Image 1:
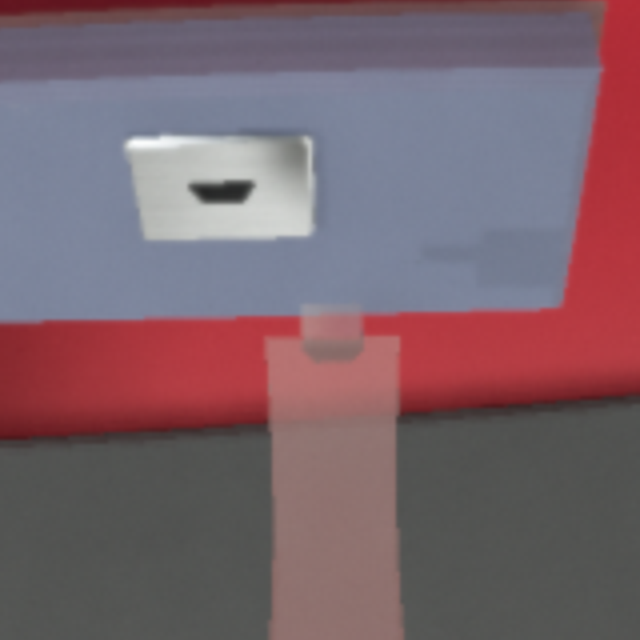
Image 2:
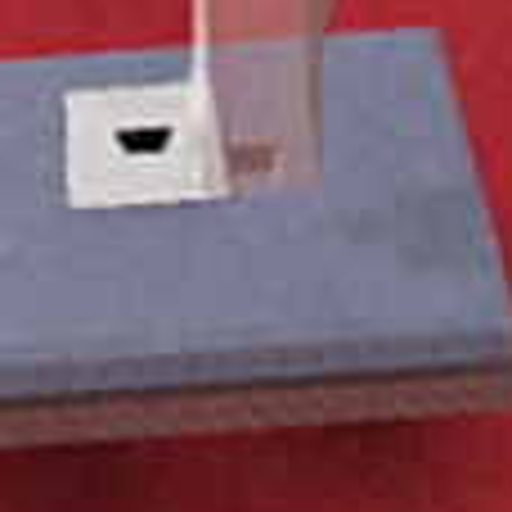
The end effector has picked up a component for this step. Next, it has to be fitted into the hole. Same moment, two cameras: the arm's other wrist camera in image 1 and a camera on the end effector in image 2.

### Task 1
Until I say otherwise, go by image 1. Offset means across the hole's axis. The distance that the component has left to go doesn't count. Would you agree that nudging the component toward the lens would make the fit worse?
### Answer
No
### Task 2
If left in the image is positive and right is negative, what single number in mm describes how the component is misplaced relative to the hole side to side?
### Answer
-9.9 mm
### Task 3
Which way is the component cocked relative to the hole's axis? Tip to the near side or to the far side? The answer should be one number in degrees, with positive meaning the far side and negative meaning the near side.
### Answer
1
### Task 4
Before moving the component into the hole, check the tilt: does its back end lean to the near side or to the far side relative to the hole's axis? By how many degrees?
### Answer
1 deg to the near side
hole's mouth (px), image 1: [222, 192]
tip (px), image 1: [332, 311]
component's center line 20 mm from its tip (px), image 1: [334, 501]
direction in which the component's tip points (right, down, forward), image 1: [-0.02, -0.75, 0.66]
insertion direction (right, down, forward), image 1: [-0.03, -0.76, 0.65]
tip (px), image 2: [252, 183]
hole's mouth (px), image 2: [144, 140]
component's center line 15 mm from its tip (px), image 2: [255, 97]
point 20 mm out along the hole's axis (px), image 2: [140, 29]
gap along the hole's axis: 6.5 mm
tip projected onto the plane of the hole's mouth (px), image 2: [250, 216]
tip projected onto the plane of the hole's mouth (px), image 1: [330, 255]
